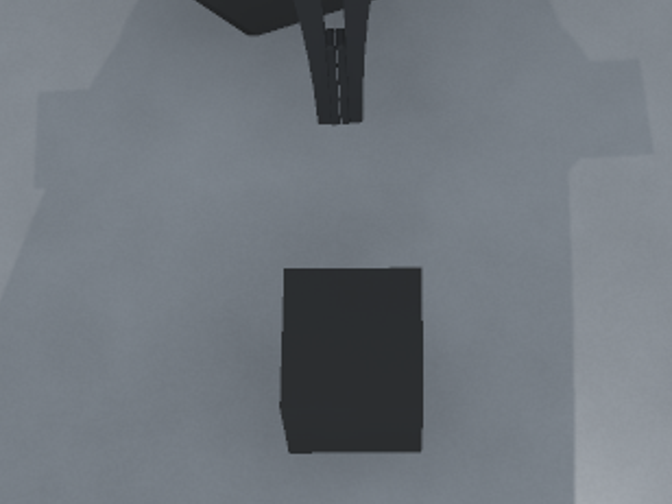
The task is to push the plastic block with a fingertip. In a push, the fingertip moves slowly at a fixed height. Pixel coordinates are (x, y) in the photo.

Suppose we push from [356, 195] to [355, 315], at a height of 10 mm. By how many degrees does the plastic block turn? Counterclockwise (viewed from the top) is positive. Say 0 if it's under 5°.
0
